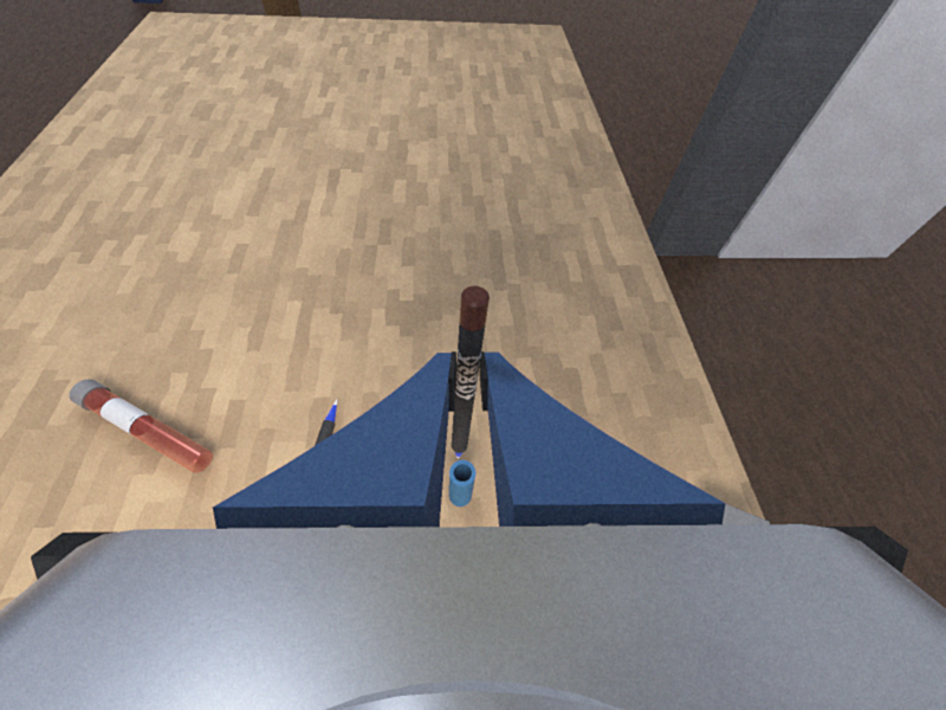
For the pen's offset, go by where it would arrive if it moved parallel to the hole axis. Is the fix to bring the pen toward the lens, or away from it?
Toward the lens, 5.2 mm.
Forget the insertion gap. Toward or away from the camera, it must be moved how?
Toward the camera
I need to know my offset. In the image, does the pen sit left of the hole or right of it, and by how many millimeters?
Left of it, 3.5 mm
